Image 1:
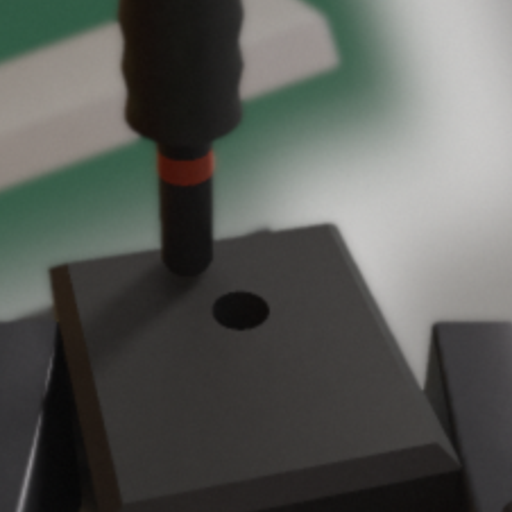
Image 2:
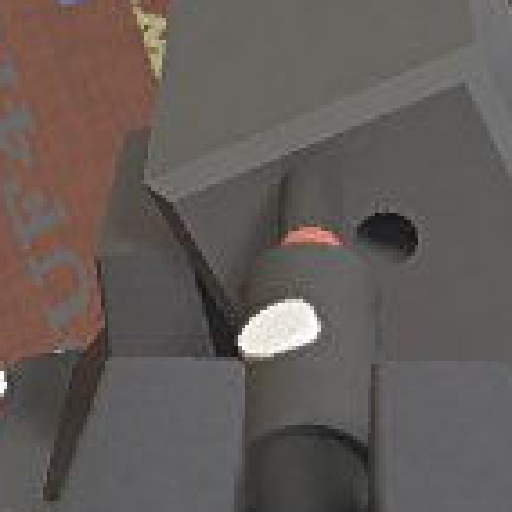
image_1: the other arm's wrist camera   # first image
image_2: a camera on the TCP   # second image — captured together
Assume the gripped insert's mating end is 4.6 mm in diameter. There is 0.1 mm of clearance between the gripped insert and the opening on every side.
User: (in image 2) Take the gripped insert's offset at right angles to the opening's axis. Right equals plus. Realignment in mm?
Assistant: 5.5 mm
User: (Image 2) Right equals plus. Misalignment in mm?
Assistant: -5.5 mm
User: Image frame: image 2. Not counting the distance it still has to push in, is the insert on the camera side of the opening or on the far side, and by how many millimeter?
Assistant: On the camera side, 5.1 mm.
